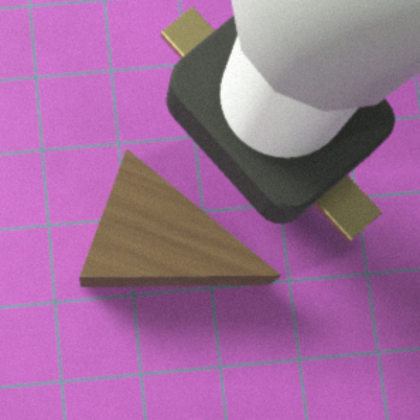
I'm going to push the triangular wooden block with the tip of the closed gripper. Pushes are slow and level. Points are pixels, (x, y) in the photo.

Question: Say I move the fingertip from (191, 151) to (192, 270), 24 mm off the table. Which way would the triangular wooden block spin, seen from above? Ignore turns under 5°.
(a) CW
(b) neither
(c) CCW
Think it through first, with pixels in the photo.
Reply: In the photo, it goes mostly down.
The center of mass is at (160, 239).
The push's line passes right of the center of mass.
Pushing down, right of the center of mass, turns it clockwise.
Answer: a
